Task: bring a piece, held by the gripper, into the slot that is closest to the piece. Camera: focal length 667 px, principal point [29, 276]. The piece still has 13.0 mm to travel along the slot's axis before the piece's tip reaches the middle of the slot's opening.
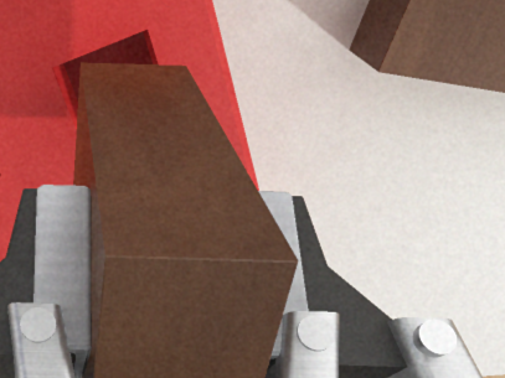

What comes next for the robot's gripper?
Roll the piece 23 degrees counterclockwise, as seen from its tail end. Then push it straight in.

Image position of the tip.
[125, 135]

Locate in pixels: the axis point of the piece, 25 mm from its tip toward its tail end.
[139, 188]

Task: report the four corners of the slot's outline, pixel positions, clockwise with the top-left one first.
[51, 67], [147, 29], [185, 154], [97, 185]

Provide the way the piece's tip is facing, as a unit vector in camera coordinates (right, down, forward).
[0.03, -0.56, 0.83]

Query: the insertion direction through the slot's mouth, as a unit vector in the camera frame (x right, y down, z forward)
[0.03, -0.56, 0.83]

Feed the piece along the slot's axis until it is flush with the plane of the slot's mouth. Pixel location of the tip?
[120, 113]

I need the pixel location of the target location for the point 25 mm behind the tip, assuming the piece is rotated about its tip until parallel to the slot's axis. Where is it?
[139, 188]
